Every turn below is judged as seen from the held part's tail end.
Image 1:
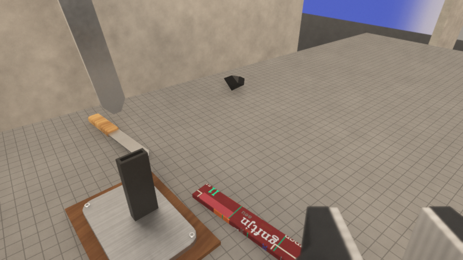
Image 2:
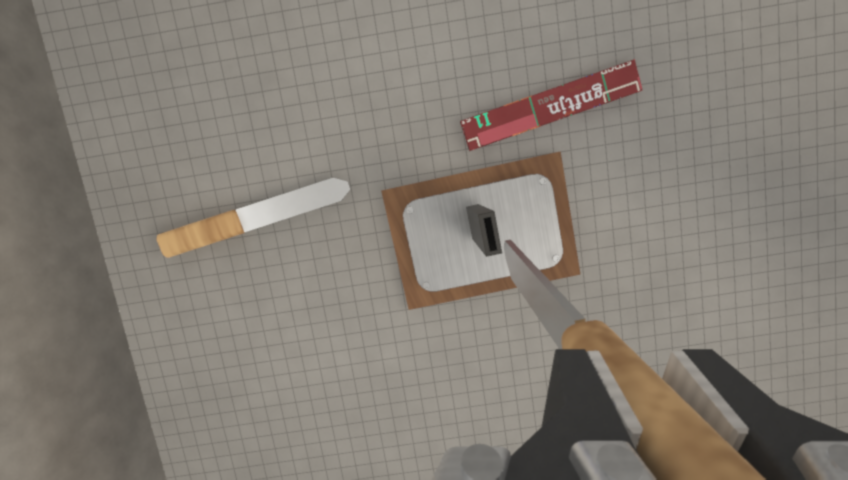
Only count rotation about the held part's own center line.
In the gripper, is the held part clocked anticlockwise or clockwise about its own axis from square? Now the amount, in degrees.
Anticlockwise, 12°

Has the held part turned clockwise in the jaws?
No
